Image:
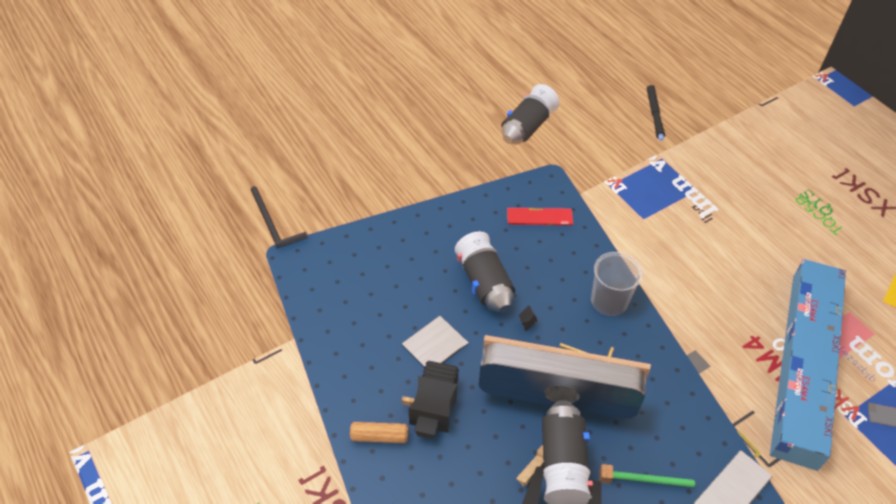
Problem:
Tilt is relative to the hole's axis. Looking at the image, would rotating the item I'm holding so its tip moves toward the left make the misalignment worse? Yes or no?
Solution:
Yes
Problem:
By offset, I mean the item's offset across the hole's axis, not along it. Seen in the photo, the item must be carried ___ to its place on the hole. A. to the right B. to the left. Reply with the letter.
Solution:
B
